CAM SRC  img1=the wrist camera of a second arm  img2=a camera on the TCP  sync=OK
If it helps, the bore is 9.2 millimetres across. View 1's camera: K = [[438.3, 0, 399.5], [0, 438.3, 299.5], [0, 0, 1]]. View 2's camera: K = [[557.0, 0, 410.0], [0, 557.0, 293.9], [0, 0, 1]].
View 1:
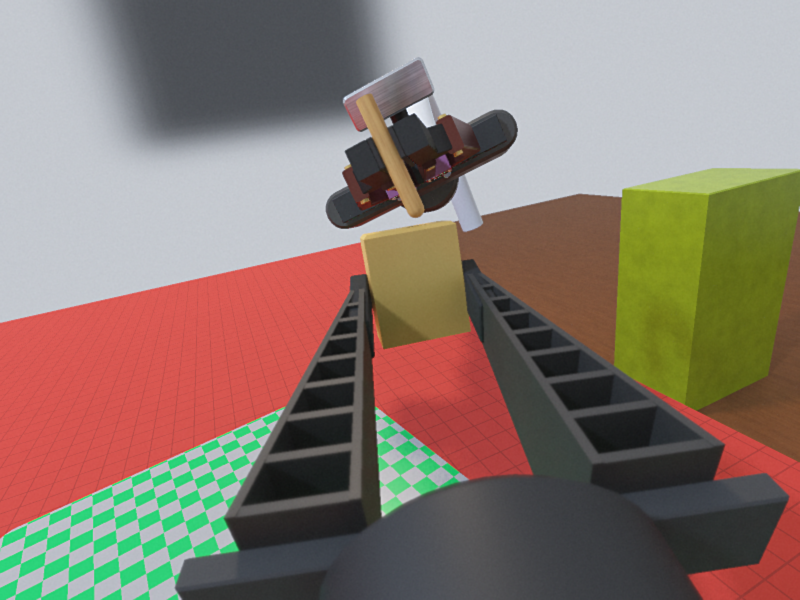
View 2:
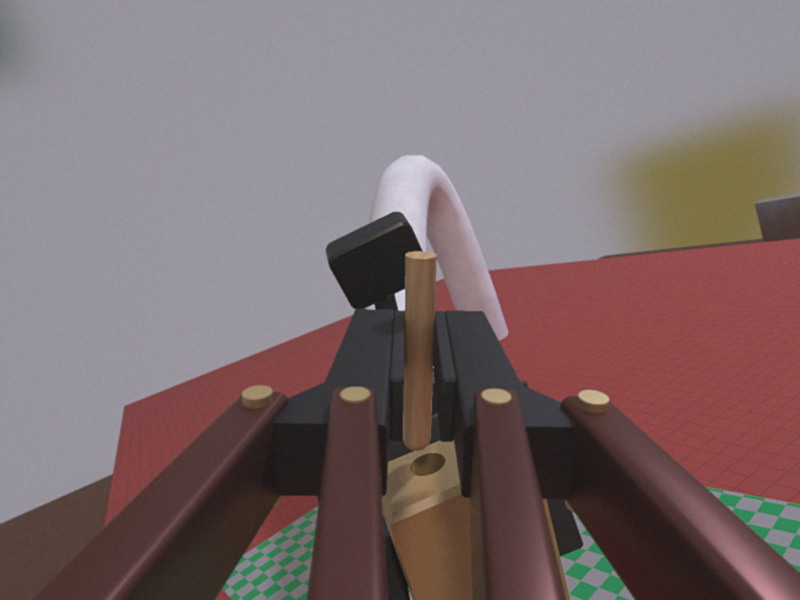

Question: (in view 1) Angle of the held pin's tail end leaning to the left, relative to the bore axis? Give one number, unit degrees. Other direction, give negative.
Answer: 16
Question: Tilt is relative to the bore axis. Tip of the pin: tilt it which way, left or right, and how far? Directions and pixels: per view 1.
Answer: 16° to the left
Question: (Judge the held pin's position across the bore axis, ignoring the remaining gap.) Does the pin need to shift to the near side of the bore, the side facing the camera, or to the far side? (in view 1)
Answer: far
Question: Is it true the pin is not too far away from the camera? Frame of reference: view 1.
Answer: Yes
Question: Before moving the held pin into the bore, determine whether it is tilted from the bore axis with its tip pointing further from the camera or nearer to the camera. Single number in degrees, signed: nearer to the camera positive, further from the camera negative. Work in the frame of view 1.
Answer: 2
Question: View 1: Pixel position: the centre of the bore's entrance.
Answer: [416, 225]
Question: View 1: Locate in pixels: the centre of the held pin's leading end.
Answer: [419, 217]
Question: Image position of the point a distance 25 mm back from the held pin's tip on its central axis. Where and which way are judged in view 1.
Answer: [392, 159]
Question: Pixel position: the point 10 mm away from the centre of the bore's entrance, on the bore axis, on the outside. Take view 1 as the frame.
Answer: [412, 201]
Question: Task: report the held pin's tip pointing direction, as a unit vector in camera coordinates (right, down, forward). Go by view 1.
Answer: [0.43, 0.89, 0.13]
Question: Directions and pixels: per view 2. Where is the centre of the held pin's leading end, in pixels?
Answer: [416, 448]
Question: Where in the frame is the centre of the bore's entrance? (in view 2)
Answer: [427, 464]
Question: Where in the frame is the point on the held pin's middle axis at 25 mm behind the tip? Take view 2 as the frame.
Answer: [418, 357]
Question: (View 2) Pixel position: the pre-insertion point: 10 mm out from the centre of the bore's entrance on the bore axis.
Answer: [417, 429]
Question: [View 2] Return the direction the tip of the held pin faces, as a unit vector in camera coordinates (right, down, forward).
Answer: [-0.02, 0.95, 0.31]
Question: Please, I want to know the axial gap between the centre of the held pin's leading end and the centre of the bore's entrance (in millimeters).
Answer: 3.3
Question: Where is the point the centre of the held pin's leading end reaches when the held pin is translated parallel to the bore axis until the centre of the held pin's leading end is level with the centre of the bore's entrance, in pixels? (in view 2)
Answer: [419, 459]
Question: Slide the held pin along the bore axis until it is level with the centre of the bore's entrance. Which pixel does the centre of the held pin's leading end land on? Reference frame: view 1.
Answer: [420, 225]
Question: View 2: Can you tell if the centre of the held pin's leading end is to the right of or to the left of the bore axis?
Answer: left
